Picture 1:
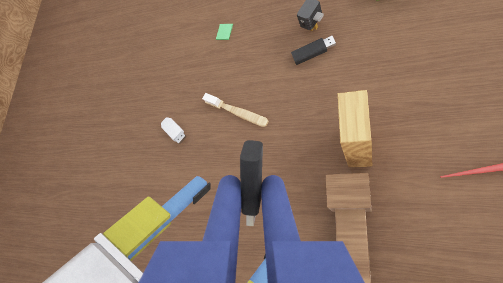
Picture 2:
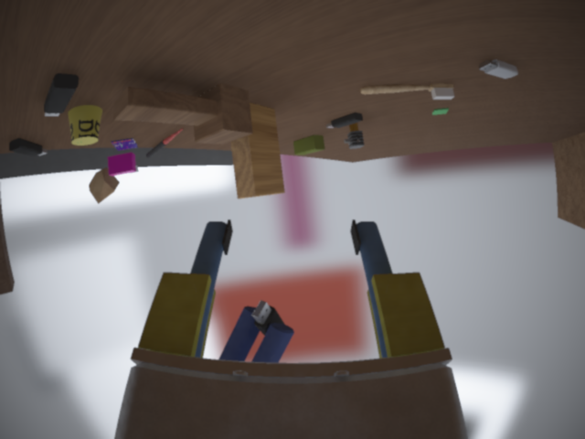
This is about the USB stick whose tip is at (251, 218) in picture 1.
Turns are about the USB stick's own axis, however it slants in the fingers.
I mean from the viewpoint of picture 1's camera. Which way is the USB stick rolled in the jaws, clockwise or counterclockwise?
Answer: clockwise
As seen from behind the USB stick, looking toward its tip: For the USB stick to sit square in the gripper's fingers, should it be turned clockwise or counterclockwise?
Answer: counterclockwise
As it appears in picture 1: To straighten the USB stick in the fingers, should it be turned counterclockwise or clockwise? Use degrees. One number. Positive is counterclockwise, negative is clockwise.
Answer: 9
